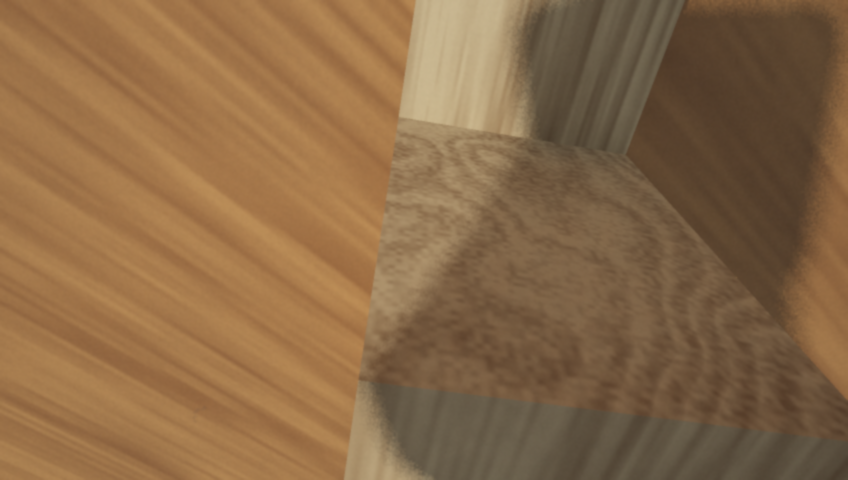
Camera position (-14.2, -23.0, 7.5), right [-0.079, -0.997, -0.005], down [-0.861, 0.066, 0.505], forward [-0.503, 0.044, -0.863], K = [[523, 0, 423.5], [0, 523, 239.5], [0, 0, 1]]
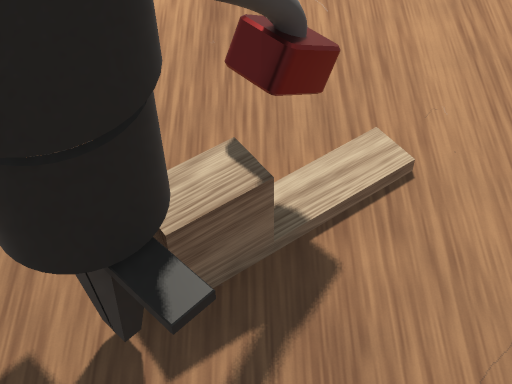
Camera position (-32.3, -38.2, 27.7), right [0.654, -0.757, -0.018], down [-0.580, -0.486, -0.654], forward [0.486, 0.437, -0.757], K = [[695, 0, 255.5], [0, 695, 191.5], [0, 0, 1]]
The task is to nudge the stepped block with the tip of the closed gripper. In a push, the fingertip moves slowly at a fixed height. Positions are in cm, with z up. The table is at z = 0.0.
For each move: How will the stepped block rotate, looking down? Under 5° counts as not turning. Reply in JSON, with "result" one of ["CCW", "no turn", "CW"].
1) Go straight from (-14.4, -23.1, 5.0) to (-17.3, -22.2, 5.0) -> {"result": "CCW"}
